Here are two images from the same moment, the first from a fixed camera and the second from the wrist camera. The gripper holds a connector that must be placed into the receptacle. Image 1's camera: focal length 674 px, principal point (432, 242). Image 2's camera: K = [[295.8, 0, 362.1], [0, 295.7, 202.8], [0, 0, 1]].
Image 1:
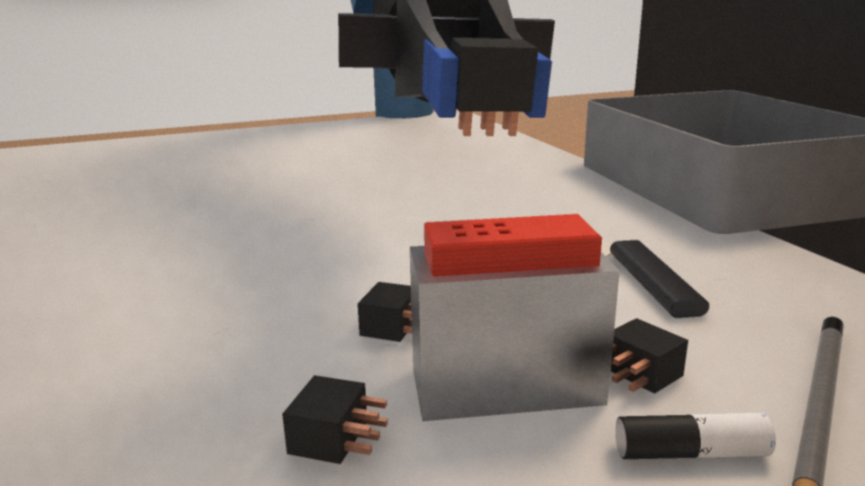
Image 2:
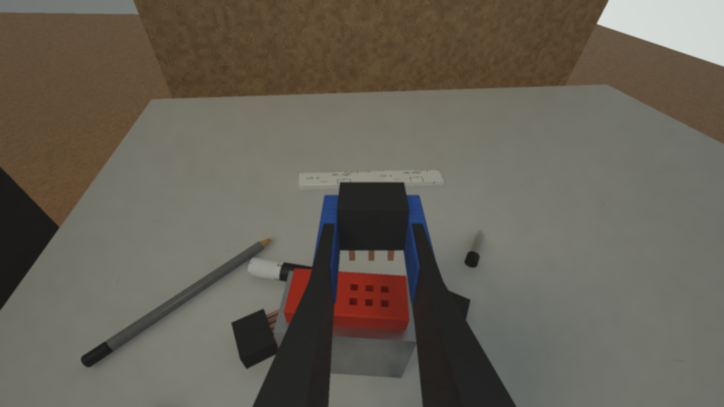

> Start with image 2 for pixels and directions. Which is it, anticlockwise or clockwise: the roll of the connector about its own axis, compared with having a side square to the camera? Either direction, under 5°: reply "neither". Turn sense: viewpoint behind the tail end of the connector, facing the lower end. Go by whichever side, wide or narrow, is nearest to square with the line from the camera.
neither

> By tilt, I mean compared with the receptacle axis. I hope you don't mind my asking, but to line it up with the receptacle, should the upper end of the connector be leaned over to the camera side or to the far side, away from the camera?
Camera side

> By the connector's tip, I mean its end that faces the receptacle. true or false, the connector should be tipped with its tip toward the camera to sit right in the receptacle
false

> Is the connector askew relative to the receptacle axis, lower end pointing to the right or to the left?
right

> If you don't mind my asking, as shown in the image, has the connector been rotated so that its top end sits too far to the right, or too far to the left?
Its top end sits 3.5° too far to the left.

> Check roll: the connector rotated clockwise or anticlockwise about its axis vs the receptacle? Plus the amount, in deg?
2.3° anticlockwise

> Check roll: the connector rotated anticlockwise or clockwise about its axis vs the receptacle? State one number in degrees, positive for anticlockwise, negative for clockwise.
+2.3
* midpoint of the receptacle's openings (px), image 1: (480, 229)
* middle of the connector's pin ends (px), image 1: (486, 131)
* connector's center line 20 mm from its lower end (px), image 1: (491, 74)
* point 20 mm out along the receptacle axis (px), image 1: (481, 176)
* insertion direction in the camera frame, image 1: [0.02, 0.93, 0.36]
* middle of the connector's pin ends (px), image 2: (371, 251)
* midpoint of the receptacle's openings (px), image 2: (369, 294)
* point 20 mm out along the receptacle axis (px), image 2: (372, 272)
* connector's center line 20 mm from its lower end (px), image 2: (372, 215)
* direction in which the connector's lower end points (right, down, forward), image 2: [0.00, 0.79, 0.62]
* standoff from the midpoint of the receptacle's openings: 36.0 mm
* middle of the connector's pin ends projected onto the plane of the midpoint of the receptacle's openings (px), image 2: (366, 294)
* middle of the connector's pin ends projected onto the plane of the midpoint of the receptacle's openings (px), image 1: (485, 228)
